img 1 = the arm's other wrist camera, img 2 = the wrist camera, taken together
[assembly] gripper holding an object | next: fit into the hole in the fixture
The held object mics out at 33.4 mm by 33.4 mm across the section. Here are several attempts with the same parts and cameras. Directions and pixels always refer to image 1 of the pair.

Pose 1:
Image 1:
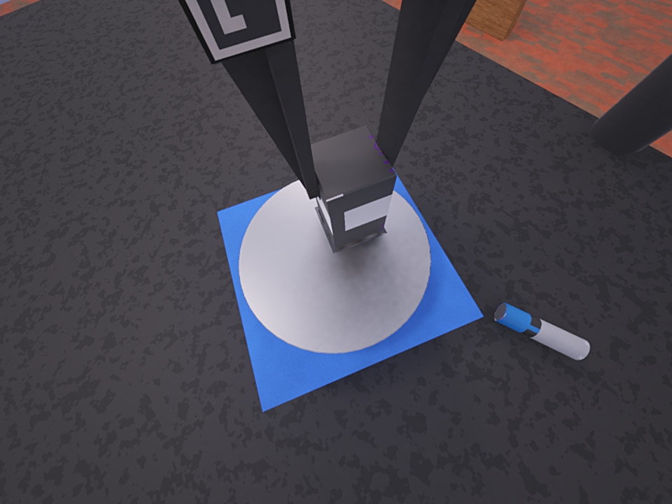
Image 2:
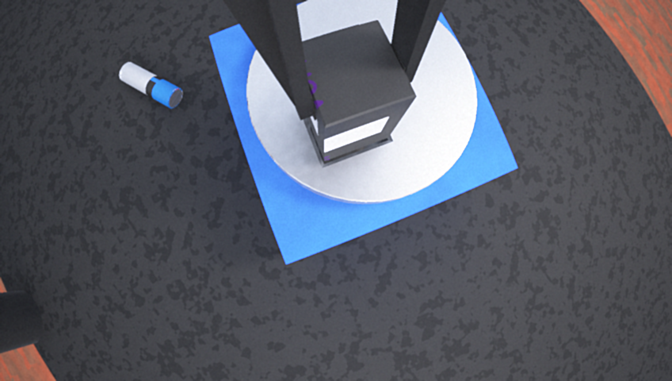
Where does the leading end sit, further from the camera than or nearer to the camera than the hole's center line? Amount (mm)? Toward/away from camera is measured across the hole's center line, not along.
0.0 mm
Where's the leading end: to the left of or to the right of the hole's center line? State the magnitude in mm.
0.0 mm
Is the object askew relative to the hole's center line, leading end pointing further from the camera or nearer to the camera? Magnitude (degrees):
0 degrees

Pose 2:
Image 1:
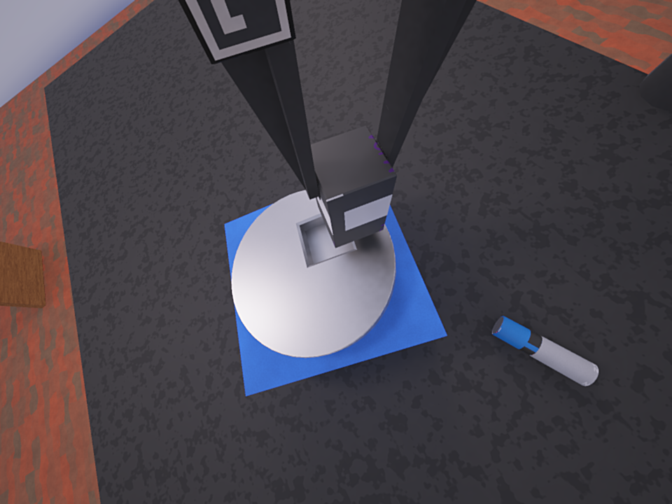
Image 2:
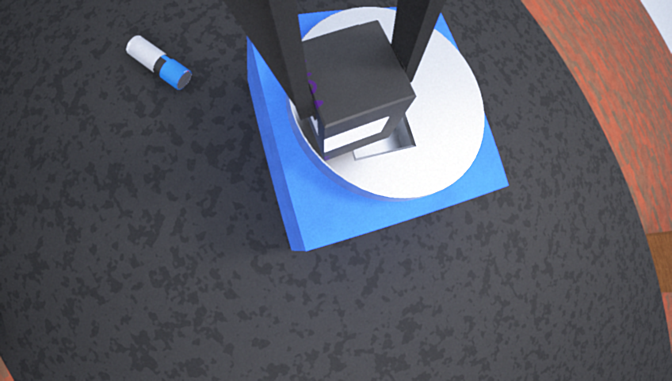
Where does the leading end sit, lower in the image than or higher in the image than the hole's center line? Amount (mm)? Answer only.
Higher, 5.5 mm
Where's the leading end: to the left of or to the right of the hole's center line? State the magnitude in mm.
Right, 21.2 mm
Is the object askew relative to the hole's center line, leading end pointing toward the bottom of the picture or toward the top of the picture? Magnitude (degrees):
Down, 3 degrees

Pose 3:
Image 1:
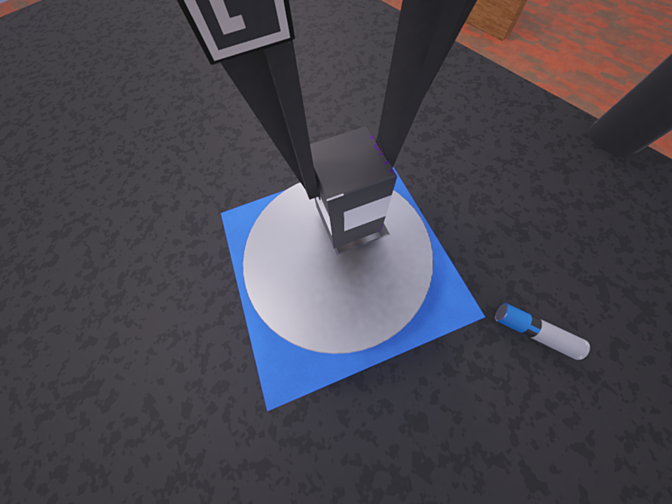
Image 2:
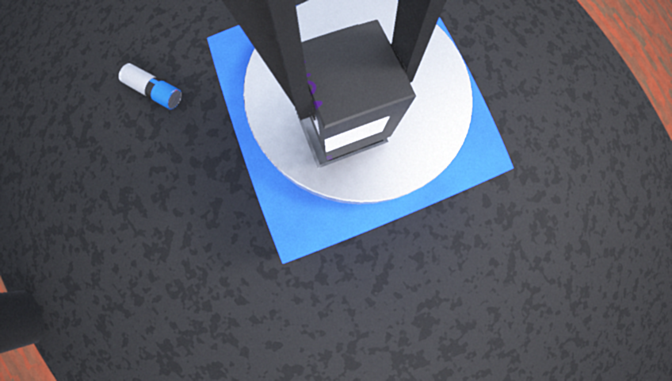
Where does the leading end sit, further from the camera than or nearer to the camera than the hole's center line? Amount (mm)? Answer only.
Nearer, 0.2 mm
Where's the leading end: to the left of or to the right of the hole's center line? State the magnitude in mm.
Left, 3.1 mm
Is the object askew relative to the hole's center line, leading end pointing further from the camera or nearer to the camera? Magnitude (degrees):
Nearer, 1 degree

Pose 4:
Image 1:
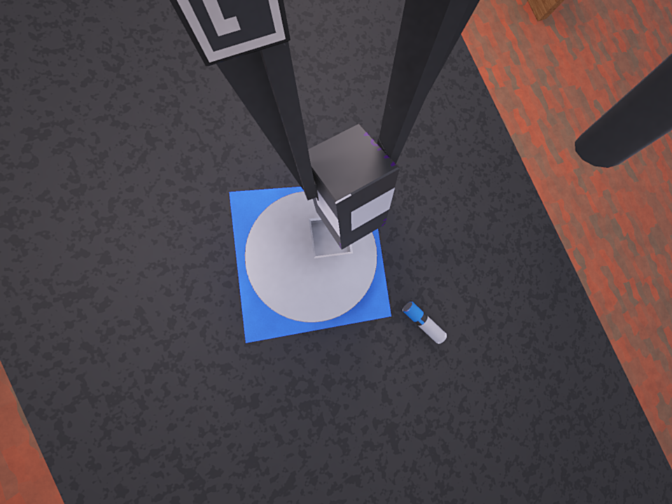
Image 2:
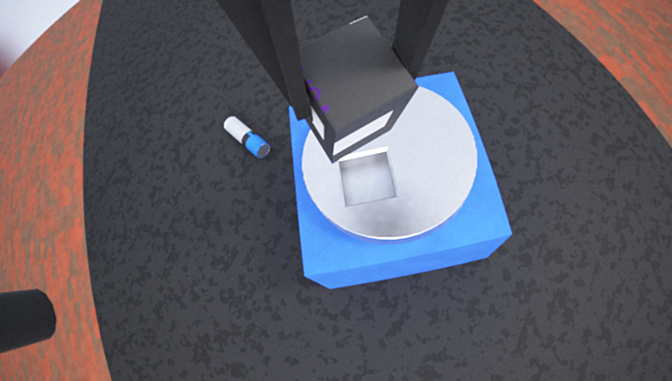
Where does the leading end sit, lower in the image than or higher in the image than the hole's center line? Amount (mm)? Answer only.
Higher, 1.0 mm
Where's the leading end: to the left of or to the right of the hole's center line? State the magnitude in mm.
Right, 2.4 mm
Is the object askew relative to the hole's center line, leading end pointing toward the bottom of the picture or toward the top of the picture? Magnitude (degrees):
Down, 16 degrees
